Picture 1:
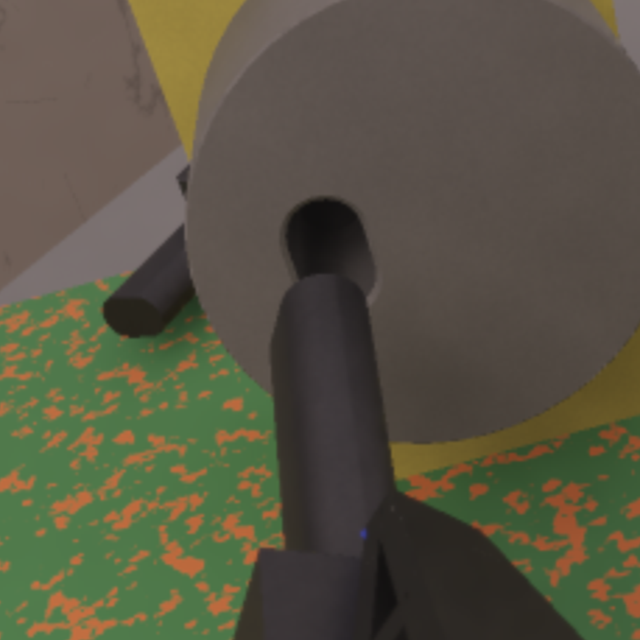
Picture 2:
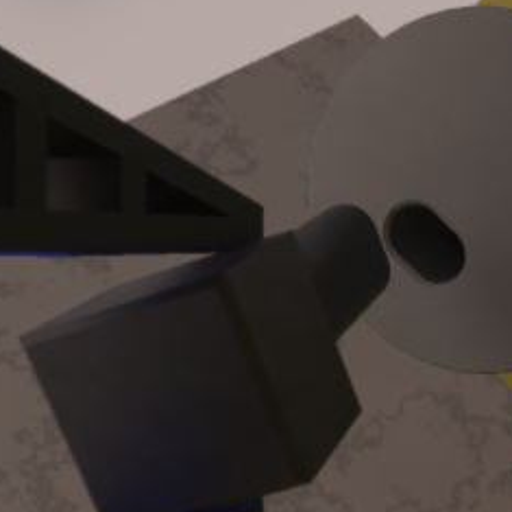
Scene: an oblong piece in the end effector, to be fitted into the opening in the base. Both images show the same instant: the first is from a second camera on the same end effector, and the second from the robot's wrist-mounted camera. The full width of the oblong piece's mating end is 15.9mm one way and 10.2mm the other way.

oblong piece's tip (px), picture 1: (318, 329)
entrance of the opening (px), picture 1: (331, 258)
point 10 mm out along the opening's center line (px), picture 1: (334, 292)
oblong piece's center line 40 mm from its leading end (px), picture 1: (347, 588)
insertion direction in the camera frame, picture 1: [-0.05, -0.59, 0.80]
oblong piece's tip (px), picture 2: (352, 253)
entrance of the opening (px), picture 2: (425, 244)
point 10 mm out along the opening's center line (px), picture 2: (404, 249)
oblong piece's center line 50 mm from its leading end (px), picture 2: (225, 359)
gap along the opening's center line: 24.3 mm
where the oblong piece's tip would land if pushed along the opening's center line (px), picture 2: (408, 239)
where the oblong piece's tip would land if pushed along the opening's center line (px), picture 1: (313, 243)
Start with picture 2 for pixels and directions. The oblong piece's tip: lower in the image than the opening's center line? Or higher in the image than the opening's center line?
higher
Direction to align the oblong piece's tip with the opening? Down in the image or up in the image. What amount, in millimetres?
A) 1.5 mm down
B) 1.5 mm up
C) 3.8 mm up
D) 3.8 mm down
A
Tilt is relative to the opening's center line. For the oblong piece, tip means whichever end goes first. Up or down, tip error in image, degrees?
Up 9.5°
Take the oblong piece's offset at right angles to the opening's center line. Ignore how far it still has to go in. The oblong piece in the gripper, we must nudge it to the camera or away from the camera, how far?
To the camera, 2.9 mm.
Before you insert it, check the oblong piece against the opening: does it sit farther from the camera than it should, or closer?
Farther
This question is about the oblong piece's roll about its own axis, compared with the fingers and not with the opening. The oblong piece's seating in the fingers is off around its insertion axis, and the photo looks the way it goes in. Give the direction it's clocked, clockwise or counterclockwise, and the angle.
counterclockwise, 17.4°
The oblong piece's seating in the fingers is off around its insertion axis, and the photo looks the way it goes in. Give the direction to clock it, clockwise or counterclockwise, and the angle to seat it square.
clockwise, 17.4°
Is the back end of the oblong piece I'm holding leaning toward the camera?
Yes.
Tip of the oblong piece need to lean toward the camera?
Yes
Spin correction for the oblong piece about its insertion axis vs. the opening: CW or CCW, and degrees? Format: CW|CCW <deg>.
CCW 29.7
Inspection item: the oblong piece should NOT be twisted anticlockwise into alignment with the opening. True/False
False
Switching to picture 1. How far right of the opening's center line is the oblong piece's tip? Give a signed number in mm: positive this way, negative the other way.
-2.2
